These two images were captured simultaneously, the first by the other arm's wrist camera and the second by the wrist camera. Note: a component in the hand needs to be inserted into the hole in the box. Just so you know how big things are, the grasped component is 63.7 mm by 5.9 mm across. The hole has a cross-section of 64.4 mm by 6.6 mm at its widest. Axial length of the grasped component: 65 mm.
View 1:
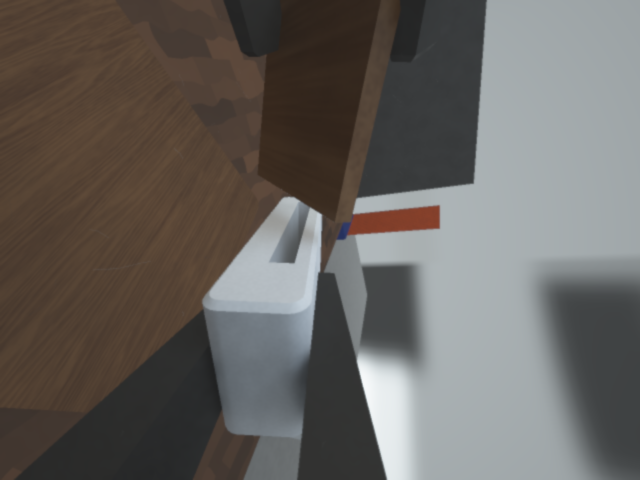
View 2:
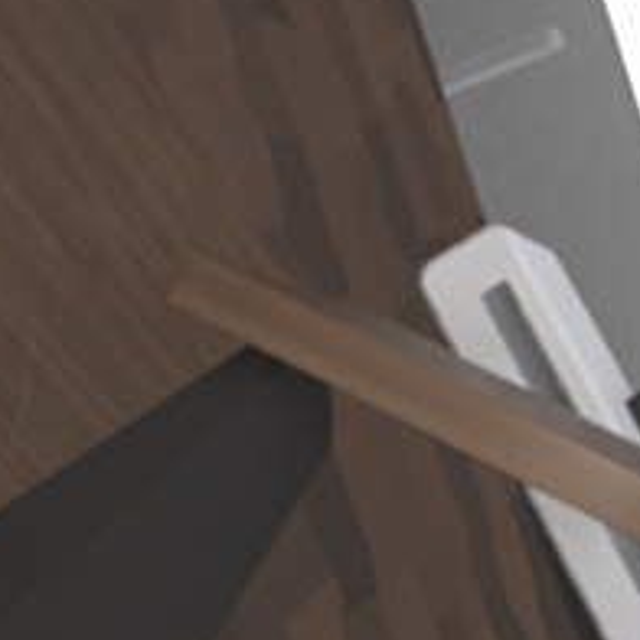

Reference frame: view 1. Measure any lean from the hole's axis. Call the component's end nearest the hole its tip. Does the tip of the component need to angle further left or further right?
Further right
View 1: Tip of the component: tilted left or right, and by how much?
Left by 8°
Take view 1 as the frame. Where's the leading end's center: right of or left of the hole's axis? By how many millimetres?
1.4 mm left
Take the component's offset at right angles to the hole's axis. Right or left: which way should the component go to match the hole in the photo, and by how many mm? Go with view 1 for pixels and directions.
Right, 1.4 mm
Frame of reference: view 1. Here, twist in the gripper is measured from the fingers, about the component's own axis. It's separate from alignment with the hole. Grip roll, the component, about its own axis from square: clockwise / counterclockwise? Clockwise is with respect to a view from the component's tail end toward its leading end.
Clockwise
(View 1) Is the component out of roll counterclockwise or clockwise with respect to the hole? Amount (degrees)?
34 degrees counterclockwise
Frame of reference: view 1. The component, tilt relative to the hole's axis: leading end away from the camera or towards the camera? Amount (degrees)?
1 degree away
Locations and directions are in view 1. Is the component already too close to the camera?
No
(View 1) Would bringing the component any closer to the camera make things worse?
No
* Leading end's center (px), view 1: (293, 193)
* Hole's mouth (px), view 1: (297, 222)
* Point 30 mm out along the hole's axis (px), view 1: (296, 134)
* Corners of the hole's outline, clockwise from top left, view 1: (298, 202), (311, 202), (294, 263), (268, 262)
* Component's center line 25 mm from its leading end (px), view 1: (302, 121)
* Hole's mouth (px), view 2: (570, 430)
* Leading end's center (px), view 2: (531, 409)
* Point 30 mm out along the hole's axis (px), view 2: (530, 450)
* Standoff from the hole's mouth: 9.6 mm
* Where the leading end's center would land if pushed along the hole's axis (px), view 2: (544, 405)
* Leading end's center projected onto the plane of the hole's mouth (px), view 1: (293, 217)
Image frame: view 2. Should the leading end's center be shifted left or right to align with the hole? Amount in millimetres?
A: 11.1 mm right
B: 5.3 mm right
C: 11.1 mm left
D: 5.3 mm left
B
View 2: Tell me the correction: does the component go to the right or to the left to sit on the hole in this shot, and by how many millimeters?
To the right, 5.3 millimeters
